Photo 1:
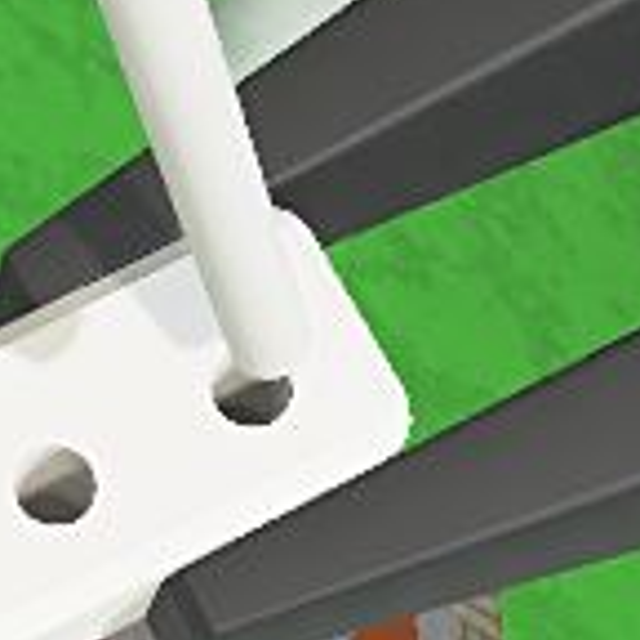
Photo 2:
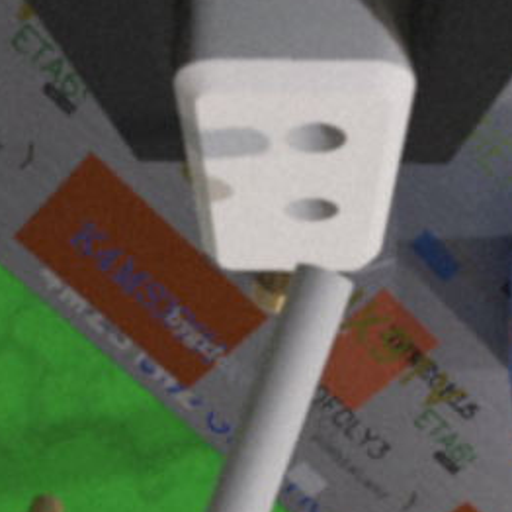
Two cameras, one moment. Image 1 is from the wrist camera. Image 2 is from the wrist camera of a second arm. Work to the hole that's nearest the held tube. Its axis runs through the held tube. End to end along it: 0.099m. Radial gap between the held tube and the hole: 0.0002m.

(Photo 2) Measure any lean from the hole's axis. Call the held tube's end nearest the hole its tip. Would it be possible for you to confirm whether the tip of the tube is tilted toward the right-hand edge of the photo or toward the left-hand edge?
It is tilted toward the right-hand edge.
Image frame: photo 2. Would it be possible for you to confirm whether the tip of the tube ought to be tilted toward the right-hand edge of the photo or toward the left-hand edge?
It ought to be tilted toward the left-hand edge.
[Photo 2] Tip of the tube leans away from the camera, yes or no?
No
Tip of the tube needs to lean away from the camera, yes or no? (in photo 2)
Yes
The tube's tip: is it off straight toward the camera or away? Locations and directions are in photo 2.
Toward, by 8°.
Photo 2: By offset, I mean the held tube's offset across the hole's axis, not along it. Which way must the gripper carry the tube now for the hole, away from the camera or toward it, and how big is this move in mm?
Toward the camera, 1 mm.
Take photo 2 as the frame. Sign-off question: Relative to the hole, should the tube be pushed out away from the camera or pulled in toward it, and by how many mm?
In toward the camera, 1 mm
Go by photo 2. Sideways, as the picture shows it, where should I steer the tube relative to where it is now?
Further left
